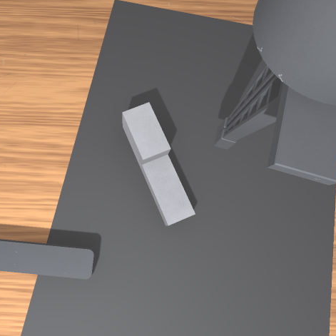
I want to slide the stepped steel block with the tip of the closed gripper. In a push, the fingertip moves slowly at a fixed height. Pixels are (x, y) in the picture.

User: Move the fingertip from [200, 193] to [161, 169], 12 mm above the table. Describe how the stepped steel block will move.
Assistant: It slides, and turns clockwise by about 25° (seen from above).
